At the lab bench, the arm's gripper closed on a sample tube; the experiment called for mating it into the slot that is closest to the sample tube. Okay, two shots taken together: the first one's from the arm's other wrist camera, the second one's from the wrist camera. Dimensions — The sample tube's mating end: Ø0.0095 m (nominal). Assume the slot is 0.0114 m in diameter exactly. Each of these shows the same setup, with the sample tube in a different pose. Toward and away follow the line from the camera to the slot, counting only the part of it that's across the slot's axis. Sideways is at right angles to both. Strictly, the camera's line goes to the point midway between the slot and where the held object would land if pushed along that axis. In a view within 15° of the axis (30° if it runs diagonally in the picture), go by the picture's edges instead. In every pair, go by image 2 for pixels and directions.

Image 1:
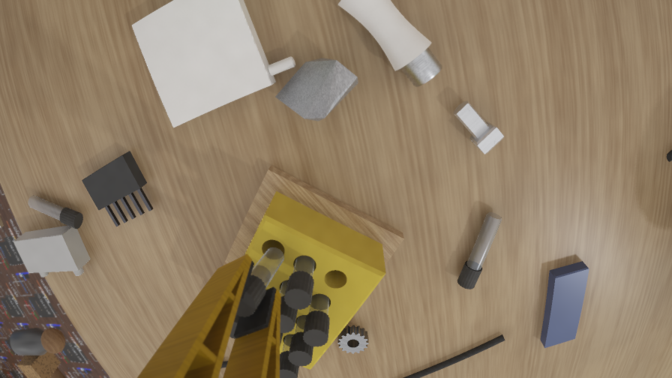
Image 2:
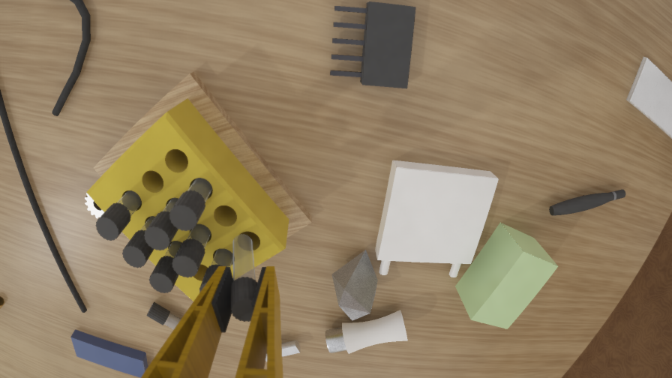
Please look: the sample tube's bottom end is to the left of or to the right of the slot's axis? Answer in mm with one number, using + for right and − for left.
-3

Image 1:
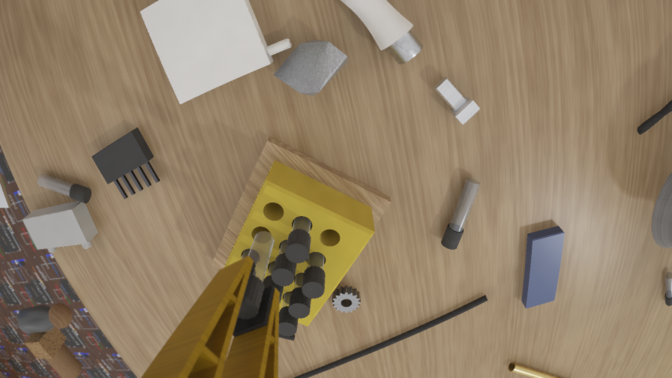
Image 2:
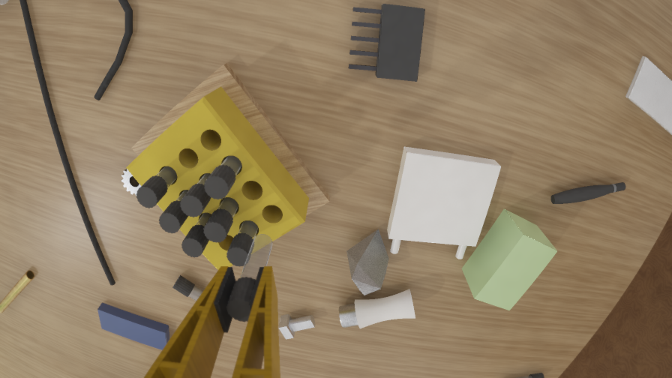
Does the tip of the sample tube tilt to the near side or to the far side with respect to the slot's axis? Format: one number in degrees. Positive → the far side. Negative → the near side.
0
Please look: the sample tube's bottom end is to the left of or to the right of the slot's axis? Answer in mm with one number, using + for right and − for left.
0

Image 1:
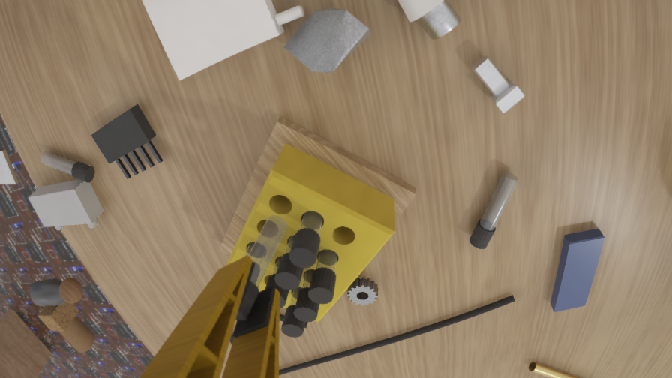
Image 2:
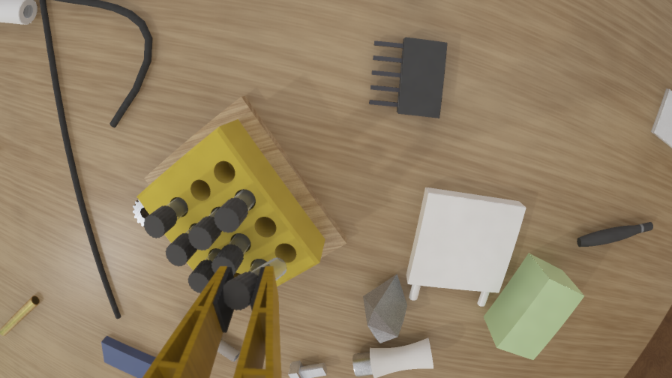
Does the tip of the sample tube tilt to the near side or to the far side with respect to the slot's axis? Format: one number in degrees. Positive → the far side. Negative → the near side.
12
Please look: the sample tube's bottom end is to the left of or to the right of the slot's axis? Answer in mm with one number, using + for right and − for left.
-1

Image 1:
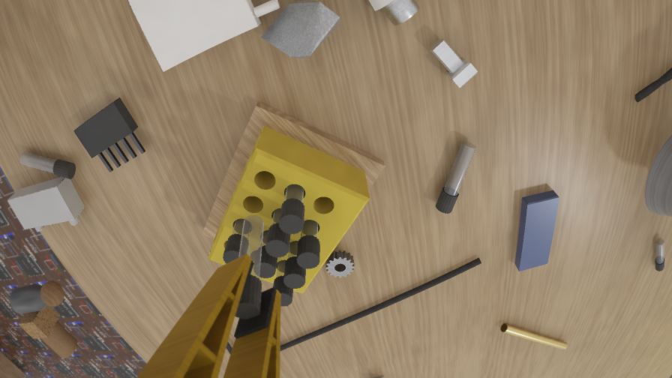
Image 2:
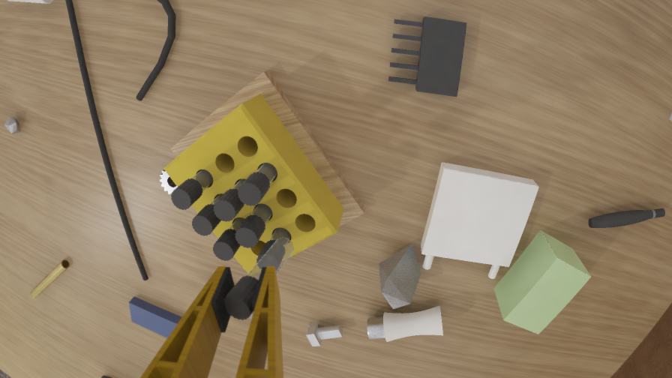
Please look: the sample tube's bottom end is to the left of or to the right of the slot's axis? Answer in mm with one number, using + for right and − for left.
-5
